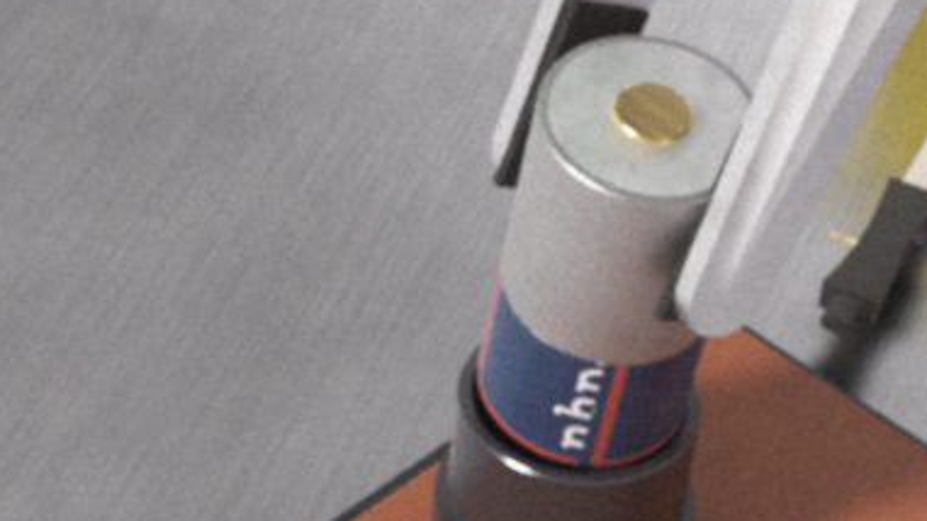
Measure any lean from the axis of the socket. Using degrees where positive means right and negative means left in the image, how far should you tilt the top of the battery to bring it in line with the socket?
-4°
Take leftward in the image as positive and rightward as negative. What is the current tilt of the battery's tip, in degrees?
4°
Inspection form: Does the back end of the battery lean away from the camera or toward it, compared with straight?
The back end leans 8° toward the camera.
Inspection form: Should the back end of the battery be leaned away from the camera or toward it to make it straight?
The back end should be leaned 8° away from the camera.
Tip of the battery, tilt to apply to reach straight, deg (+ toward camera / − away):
8°
